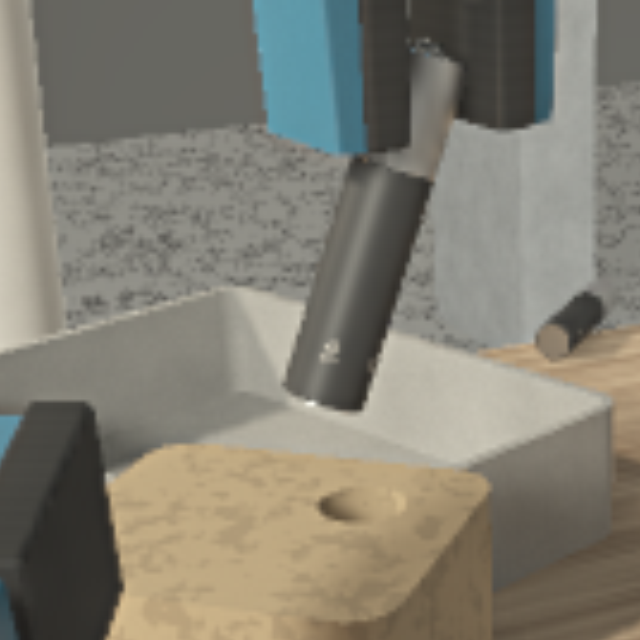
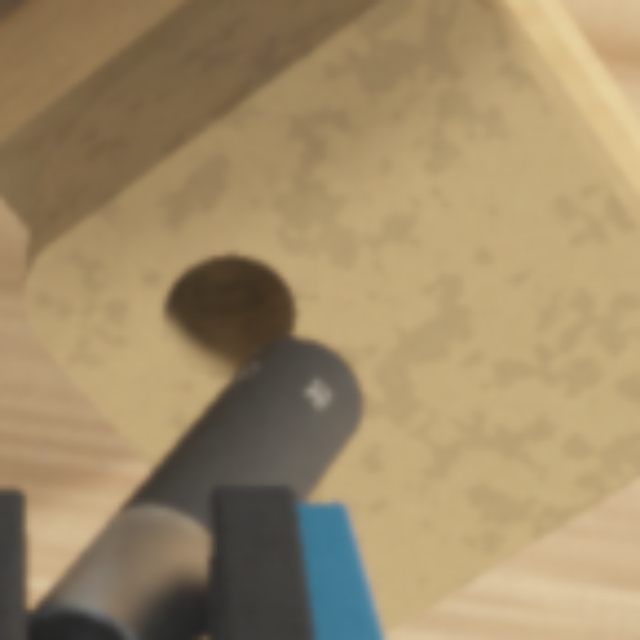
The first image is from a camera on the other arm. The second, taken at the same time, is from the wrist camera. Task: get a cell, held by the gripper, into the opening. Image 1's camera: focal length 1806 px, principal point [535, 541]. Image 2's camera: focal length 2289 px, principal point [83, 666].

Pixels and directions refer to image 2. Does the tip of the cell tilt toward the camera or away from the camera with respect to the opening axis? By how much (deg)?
Away, 4 degrees

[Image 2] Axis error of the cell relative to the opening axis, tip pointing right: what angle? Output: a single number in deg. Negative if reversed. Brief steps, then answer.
Tip at [302, 395]
30 mm back along its center line: [161, 573]
If it were straight, that would be at [332, 592]
The difference has a component of 168.0 px left
At about 14.44 px/mm, that's 168.0 / 14.44 = 11.6 mm
Its tail end leans asin(11.6 / 30) = 23° that way, so its tip points right
=> 23

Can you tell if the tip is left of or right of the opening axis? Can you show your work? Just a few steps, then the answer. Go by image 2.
Tip at [302, 395], opening at [229, 317]
Gap along the axis ≈ 15.6 mm
Pushed straight in, it lands at [290, 312]
Its miss has a component of 61.2 px right
Scale that way ≈ 11.73 px/mm
Offset = 61.2 / 11.73 = 5.2 mm
=> Right

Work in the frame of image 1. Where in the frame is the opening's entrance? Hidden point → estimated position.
[361, 504]

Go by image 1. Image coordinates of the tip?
[321, 400]

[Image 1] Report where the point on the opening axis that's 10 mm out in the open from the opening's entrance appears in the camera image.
[358, 432]

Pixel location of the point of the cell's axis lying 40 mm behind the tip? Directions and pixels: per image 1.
[418, 86]

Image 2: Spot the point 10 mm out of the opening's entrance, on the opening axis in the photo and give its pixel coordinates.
[234, 369]

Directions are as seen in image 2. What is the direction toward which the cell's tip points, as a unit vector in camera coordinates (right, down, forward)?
[0.40, -0.51, 0.76]

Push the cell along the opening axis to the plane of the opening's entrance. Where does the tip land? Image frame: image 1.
[329, 515]

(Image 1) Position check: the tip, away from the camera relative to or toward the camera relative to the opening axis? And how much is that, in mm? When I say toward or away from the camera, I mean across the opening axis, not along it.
Toward, 3.0 mm
